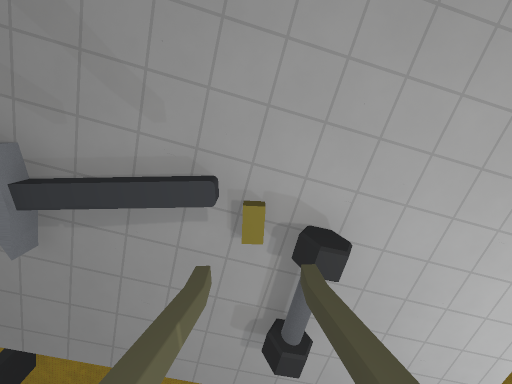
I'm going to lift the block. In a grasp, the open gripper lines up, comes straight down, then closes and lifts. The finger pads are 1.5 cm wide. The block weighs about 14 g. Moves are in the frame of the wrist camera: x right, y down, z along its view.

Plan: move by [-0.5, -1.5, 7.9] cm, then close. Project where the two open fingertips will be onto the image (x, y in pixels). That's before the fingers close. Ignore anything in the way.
[221, 232] and [280, 231]

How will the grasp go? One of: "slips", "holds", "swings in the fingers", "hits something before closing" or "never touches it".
never touches it
